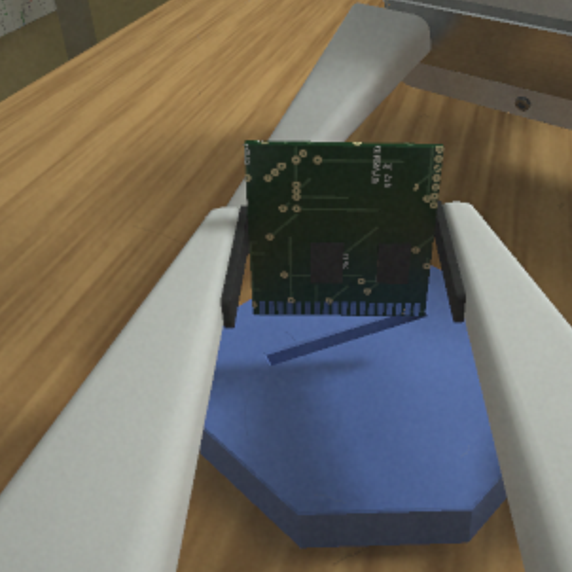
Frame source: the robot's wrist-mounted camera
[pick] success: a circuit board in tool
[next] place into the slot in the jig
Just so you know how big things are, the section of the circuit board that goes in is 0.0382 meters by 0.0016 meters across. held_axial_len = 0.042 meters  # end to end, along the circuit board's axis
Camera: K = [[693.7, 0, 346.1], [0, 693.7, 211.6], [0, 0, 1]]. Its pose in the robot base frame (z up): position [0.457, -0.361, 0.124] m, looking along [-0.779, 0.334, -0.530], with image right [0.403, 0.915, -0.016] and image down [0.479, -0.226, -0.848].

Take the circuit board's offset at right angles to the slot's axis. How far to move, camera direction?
7 mm away from the camera.
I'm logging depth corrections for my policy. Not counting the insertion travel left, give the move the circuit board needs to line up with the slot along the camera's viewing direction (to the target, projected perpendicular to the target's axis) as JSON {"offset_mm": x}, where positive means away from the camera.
{"offset_mm": 7}
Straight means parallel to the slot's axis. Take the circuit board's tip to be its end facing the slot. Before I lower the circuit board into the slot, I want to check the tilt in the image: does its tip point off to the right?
No
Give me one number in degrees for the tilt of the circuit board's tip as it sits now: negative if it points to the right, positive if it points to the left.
+2.6°
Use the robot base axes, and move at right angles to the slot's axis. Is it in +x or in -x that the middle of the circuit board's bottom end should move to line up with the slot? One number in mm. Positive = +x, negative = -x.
-6
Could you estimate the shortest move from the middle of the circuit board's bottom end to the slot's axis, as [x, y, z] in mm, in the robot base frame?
[-5.7, 4.6, 0.0]
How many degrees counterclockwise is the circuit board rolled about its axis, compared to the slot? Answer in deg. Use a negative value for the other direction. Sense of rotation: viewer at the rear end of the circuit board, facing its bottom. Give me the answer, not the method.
-22.7
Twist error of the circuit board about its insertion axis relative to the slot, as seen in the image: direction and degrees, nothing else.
clockwise 22.7°
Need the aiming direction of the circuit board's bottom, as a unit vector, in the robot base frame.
[-0.01, -0.05, -1.00]
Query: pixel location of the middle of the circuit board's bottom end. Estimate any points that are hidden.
[339, 314]
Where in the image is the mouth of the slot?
[348, 333]
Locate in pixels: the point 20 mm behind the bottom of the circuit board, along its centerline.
[341, 239]
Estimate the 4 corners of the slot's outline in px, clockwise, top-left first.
[265, 353], [418, 306], [425, 315], [271, 364]
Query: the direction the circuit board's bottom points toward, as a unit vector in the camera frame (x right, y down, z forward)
[-0.03, 0.85, 0.52]
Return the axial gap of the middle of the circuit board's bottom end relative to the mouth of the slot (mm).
12
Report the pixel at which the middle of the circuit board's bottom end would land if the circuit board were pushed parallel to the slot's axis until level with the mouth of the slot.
[340, 354]
